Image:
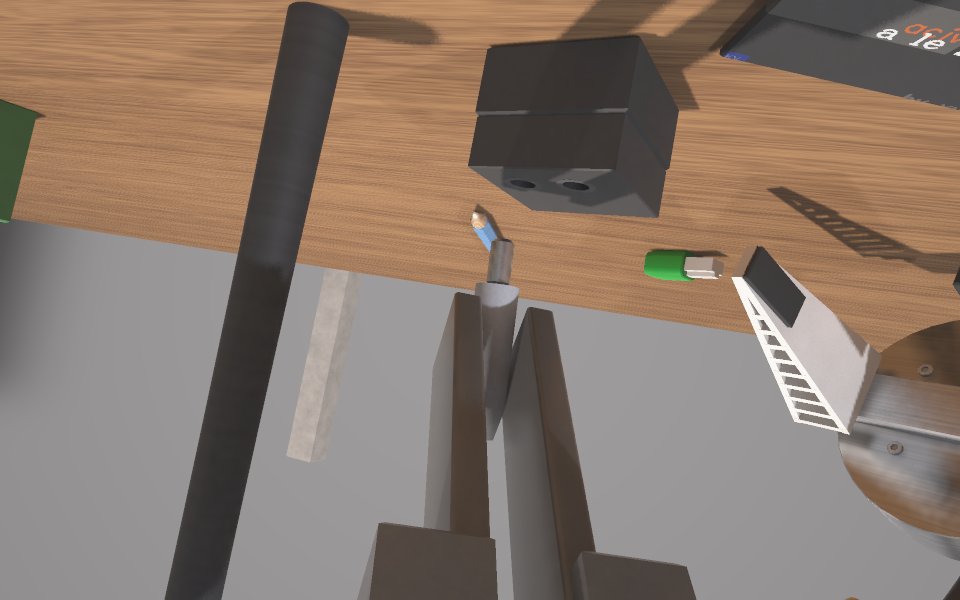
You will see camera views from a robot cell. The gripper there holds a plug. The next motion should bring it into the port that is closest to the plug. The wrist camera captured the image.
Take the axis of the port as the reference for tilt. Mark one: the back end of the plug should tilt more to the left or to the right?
left
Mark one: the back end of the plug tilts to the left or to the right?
right
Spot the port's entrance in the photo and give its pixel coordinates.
(523, 183)
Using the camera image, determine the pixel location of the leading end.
(503, 239)
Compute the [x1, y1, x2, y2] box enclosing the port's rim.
[510, 179, 536, 188]
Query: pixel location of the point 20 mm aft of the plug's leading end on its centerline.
(492, 324)
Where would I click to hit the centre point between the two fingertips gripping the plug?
(490, 337)
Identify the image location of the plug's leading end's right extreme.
(511, 240)
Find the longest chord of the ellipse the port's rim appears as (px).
26
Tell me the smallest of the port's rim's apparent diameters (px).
7
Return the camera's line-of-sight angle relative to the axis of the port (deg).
74.9
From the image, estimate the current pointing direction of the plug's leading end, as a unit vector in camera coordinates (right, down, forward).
[0.13, -0.99, 0.09]
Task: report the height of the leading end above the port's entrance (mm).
14.1
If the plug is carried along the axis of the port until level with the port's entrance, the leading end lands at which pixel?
(514, 181)
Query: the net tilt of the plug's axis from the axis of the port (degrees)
3.5
